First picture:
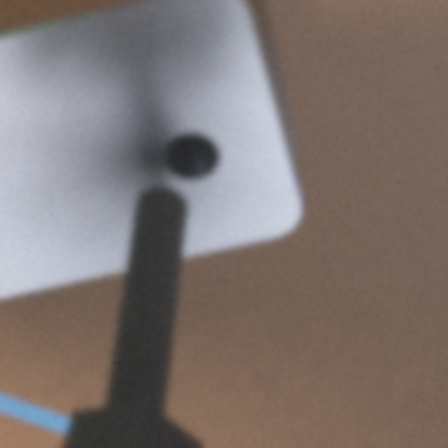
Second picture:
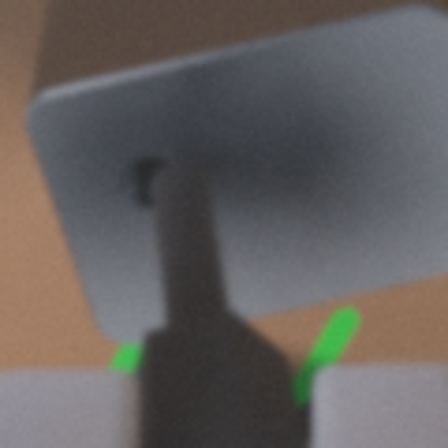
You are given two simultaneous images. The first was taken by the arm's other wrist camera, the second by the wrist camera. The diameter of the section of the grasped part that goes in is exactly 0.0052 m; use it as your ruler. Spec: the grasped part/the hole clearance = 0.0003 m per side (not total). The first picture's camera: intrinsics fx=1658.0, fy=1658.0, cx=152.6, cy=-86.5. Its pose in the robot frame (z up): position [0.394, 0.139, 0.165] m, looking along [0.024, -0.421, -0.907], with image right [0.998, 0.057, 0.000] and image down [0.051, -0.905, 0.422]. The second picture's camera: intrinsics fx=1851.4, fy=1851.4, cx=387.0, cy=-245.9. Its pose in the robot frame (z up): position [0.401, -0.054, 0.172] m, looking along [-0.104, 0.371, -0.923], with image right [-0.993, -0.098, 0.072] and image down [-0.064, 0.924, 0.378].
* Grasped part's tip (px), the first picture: (162, 206)
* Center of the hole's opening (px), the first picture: (191, 156)
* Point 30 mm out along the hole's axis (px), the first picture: (199, 358)
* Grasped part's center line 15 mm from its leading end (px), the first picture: (147, 319)
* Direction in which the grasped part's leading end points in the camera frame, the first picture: [0.09, -0.52, 0.85]
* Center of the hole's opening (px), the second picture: (150, 183)
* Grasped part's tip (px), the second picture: (180, 185)
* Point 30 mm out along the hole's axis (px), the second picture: (132, 410)
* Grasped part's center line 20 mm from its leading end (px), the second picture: (196, 307)
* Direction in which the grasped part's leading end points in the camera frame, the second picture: [-0.17, -0.27, 0.95]
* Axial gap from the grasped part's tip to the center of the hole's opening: 4.4 mm
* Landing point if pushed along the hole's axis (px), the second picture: (182, 157)
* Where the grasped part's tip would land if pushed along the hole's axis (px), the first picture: (161, 180)
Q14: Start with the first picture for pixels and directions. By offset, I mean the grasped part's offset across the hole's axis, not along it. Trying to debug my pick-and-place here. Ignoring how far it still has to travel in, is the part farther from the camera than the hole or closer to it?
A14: Farther
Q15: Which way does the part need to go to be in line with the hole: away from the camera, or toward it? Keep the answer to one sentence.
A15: It needs to go toward the camera.
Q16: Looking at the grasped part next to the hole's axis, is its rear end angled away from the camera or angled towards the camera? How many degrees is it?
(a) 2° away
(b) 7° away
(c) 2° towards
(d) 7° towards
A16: b
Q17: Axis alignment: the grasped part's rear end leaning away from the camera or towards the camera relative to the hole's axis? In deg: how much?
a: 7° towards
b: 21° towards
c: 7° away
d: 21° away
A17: c
